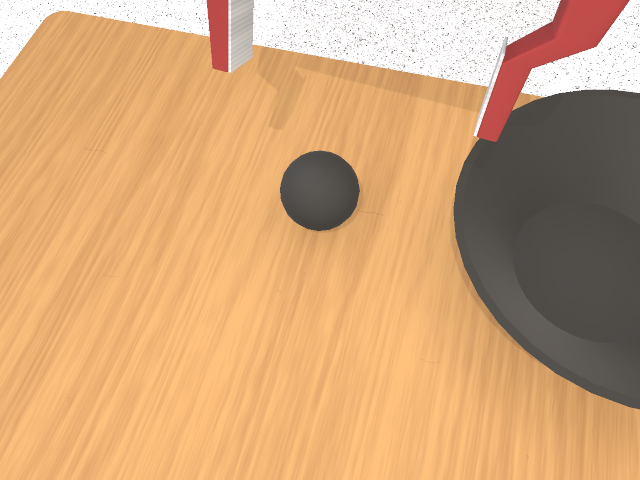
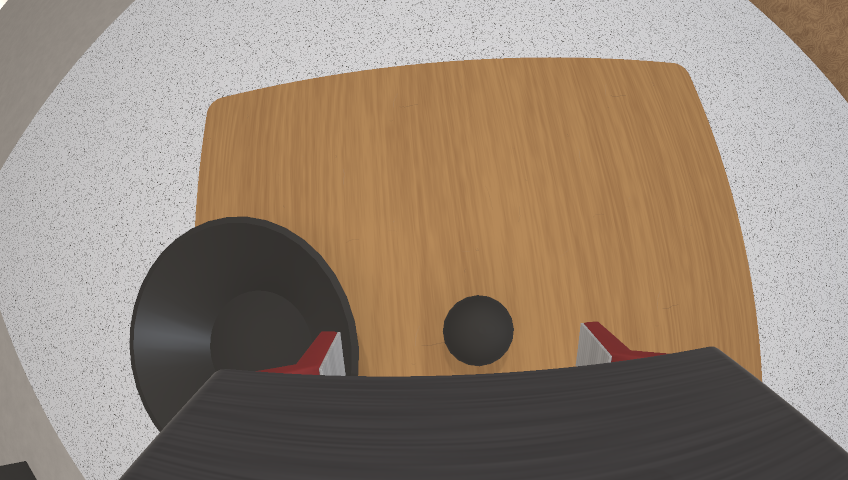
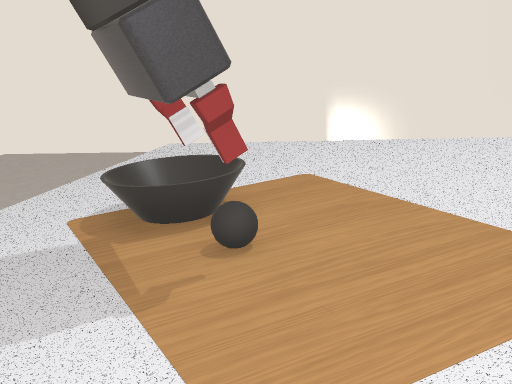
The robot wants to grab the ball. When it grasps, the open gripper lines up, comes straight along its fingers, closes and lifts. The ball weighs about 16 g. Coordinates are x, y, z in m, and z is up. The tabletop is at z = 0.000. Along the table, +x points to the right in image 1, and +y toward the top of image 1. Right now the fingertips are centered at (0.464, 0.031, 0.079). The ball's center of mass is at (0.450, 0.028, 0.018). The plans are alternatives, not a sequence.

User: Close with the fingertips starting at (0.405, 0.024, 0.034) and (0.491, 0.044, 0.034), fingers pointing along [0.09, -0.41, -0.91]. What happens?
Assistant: It slips out as the fingers close.

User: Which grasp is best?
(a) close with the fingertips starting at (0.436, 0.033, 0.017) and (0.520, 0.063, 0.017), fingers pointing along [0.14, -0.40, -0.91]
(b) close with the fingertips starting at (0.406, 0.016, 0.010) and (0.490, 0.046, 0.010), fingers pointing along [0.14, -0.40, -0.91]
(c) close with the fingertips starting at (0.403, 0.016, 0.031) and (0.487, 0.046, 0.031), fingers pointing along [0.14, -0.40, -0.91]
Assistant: (b)

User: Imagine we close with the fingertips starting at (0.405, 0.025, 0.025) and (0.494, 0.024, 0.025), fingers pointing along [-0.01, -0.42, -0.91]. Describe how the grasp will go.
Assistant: It's held firmly, and lifts cleanly.
